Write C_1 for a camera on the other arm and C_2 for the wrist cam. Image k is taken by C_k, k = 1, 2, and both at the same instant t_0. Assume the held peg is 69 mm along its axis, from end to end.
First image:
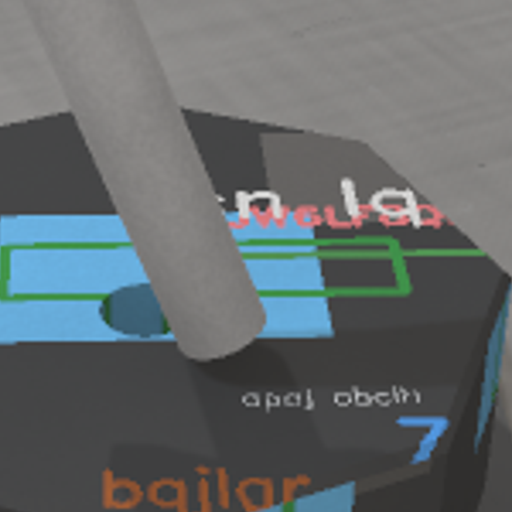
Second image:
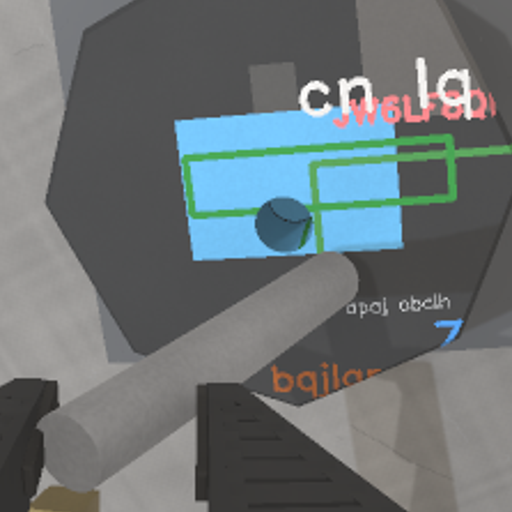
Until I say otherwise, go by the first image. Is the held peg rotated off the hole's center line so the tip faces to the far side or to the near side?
Near side

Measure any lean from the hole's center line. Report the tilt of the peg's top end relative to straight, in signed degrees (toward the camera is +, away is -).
-3.5°

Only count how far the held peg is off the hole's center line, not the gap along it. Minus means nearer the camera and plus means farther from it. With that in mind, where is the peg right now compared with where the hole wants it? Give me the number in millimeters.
-9 mm

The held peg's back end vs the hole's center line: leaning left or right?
Left
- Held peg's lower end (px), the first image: (222, 330)
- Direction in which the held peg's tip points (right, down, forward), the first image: [0.37, 0.81, 0.45]
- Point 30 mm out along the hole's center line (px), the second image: (260, 290)
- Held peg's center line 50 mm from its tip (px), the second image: (166, 390)
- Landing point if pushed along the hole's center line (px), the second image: (333, 271)
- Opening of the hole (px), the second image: (284, 225)
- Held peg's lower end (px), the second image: (332, 278)
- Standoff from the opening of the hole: 4 mm

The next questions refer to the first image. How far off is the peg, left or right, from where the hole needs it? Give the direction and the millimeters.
9 mm right

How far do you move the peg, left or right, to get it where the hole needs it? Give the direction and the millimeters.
9 mm left
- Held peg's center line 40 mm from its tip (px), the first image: (80, 6)
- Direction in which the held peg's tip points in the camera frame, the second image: [0.54, -0.19, 0.82]
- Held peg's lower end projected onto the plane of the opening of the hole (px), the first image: (221, 357)
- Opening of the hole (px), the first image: (145, 309)

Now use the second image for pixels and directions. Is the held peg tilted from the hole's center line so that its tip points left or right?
Right

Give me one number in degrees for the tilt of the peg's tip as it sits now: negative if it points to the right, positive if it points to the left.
-21.6°
